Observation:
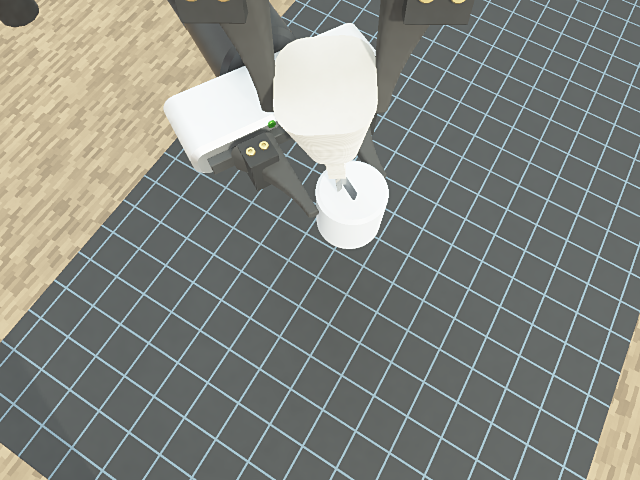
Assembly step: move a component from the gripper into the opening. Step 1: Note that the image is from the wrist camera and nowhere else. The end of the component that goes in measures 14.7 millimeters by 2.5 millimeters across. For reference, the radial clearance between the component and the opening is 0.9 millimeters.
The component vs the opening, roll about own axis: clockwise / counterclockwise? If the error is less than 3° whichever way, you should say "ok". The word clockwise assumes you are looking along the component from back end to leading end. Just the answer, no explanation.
clockwise
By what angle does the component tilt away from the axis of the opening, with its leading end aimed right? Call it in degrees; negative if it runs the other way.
+4
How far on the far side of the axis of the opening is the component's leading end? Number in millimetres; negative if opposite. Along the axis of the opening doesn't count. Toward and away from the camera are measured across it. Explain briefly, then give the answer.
Leading end at (339, 179), opening at (348, 186)
Gap along the axis ≈ 1.4 mm
Pushed straight in, it lands at (339, 180)
Its miss has a component of 4.9 px to the far side
Scale that way ≈ 1.66 px/mm
Offset = 4.9 / 1.66 = 3.0 mm
Answer: +3.0
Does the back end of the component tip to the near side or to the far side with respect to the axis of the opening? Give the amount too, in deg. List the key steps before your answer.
If it were straight, the component would be seen about 31° from end-on
It's seen about 21° from end-on
Its back end leans 31 - 21 = 10° to the near side, so its leading end points to the far side
Answer: near side, 10°
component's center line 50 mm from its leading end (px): (332, 134)
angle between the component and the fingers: 24°
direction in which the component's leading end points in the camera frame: [0.09, 0.21, 0.97]
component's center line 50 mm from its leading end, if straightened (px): (344, 116)
